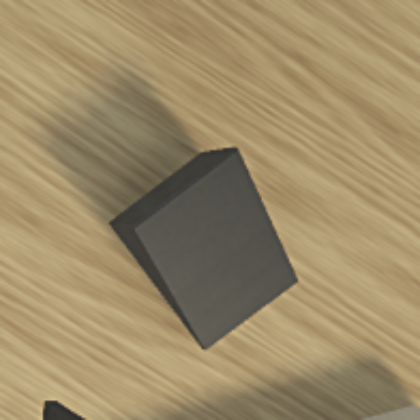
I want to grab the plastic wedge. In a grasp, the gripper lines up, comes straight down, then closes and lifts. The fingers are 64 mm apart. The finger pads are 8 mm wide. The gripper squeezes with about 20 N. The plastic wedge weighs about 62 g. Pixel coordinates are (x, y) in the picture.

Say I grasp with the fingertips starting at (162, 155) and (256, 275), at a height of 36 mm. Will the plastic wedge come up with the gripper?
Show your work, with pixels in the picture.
Way in: clear.
Between the pads: nothing. They close 7 mm short of it.
Answer: No.
